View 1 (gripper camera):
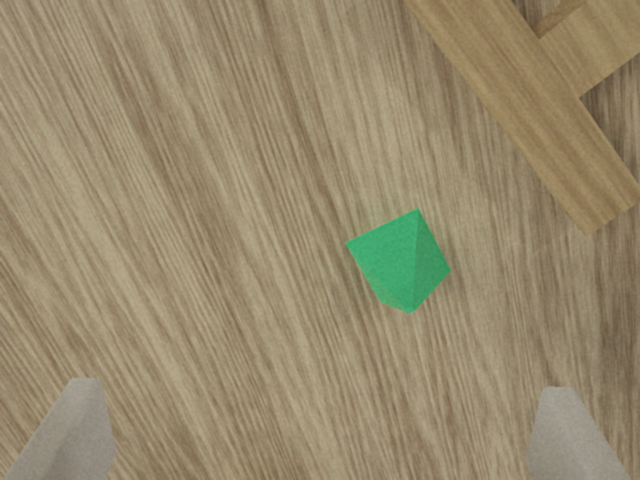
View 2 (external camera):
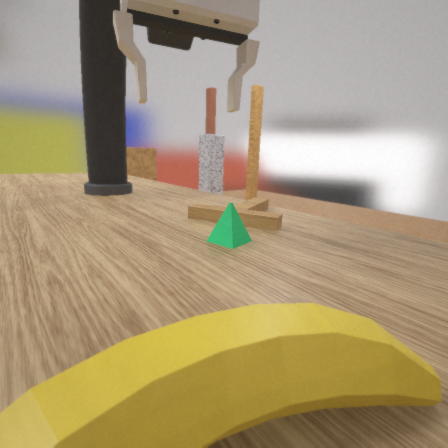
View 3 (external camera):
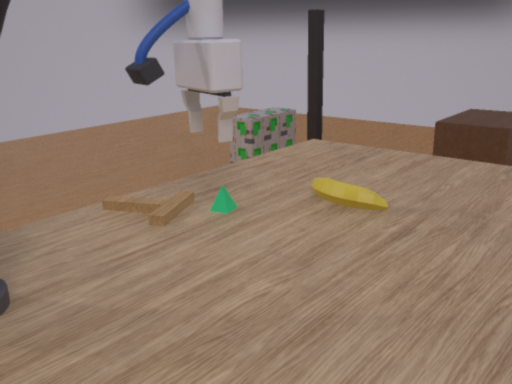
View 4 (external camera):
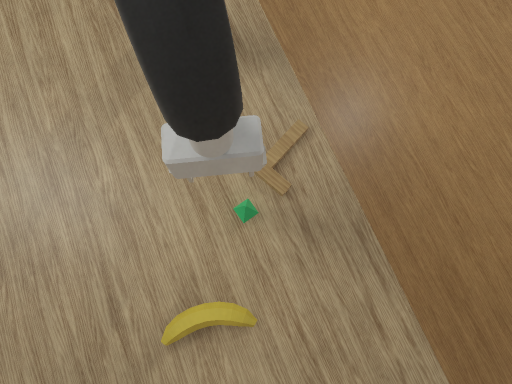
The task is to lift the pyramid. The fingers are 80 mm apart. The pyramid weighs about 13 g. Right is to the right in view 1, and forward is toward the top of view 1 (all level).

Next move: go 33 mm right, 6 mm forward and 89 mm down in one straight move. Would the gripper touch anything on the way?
No.
